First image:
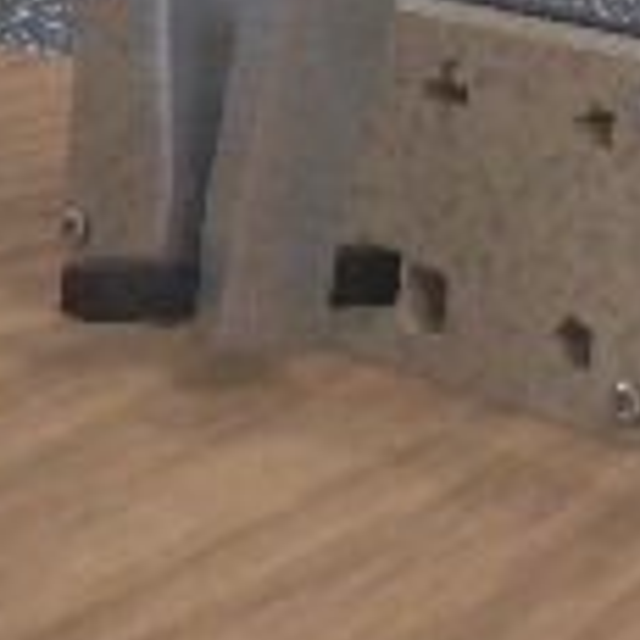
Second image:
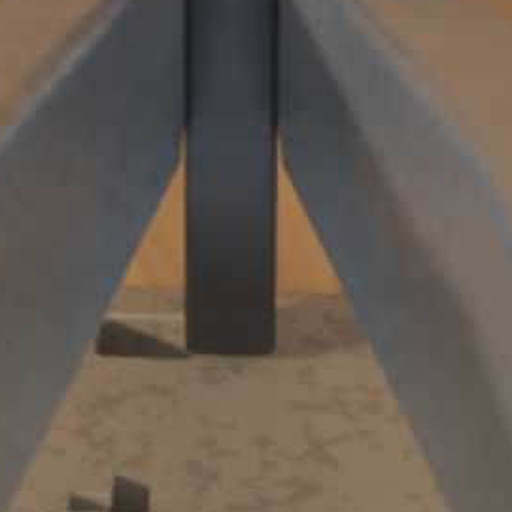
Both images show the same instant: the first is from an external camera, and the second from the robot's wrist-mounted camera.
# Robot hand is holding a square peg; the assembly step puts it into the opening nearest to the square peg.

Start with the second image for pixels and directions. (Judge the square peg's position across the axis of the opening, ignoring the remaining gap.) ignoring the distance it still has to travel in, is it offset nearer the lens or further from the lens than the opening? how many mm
nearer the lens, 3 mm

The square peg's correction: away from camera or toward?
Away from the camera.

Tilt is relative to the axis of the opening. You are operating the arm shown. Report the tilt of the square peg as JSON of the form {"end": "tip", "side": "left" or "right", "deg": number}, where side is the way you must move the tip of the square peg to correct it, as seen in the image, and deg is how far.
{"end": "tip", "side": "left", "deg": 2}

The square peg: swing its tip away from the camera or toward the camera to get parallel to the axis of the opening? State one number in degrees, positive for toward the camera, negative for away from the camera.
0

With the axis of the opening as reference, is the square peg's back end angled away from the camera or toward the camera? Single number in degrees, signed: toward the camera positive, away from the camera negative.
0
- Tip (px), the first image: (384, 273)
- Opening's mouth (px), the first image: (422, 299)
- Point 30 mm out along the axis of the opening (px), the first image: (273, 307)
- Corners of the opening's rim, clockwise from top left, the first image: (405, 262), (447, 275), (440, 336), (398, 323)
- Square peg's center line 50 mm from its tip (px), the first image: (136, 287)
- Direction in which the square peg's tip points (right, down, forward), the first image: [0.82, -0.02, 0.58]
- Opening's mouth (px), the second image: (147, 335)
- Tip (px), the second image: (230, 338)
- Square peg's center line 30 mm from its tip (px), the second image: (231, 33)
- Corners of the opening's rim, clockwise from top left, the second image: (101, 314), (197, 317), (195, 358), (94, 355)
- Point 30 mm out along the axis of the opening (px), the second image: (154, 35)
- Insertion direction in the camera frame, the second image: [-0.03, 0.97, 0.25]
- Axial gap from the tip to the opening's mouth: 1 mm
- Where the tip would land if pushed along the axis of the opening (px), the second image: (229, 349)
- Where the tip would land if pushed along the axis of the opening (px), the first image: (389, 272)
